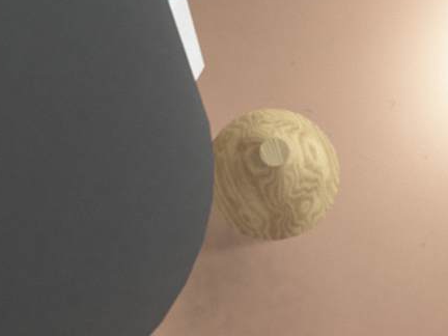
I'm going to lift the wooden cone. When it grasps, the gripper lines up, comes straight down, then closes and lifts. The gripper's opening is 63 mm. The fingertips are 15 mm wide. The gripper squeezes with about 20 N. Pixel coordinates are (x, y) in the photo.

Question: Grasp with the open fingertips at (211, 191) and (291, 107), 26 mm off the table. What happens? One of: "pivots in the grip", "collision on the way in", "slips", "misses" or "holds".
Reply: slips
